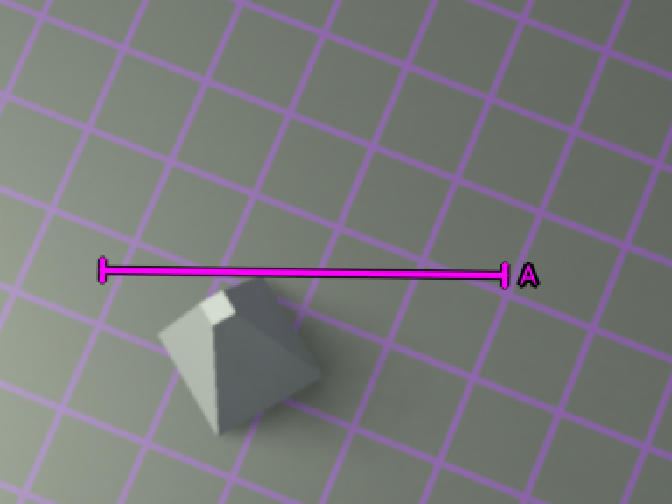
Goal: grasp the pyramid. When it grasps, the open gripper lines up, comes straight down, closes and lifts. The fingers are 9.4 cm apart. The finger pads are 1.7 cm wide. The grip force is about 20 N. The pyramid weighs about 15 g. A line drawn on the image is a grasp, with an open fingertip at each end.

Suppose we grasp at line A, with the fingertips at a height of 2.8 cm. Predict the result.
A finger catches its edge, and pushes it aside.
